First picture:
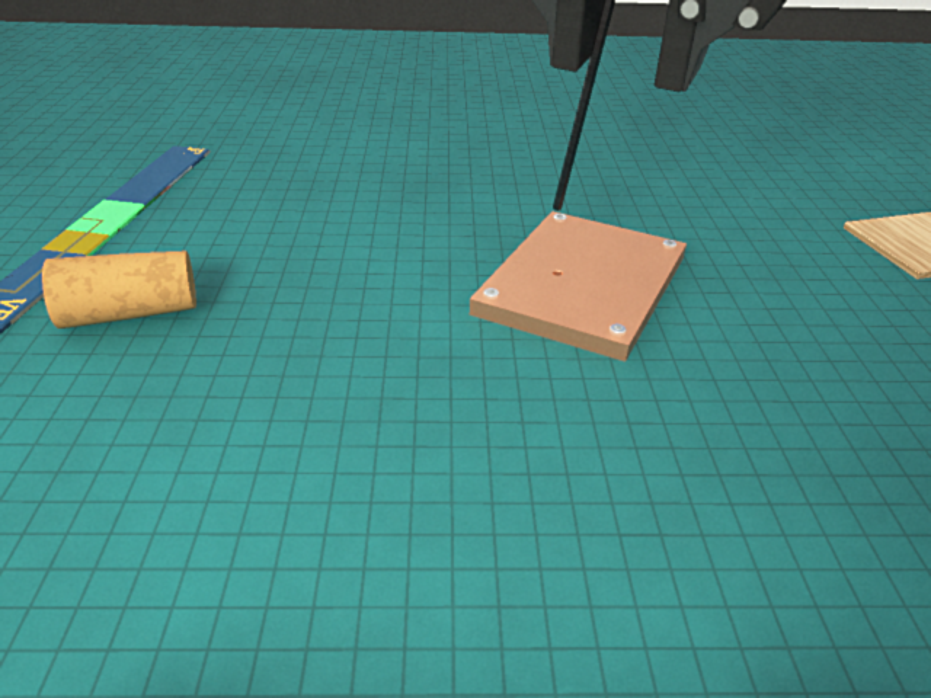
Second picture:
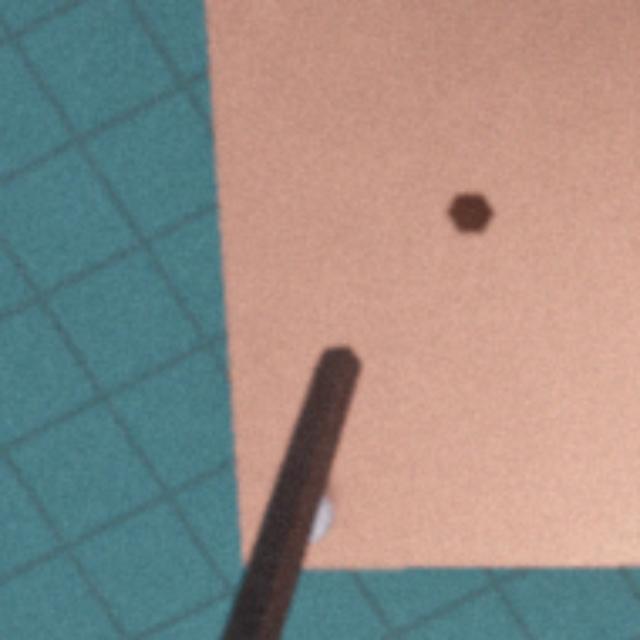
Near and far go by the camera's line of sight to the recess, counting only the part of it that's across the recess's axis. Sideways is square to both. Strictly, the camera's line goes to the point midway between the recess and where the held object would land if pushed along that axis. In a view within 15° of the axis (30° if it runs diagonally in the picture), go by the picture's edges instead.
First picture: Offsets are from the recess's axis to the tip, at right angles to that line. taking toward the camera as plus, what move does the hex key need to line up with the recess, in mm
+2 mm

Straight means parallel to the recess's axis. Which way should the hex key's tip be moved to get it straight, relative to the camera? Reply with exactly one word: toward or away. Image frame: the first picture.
toward

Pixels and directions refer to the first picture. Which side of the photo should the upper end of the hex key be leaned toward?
The left.

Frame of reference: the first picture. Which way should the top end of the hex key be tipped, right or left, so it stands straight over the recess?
It should be tipped left.

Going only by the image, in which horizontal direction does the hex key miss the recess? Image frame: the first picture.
Leftward
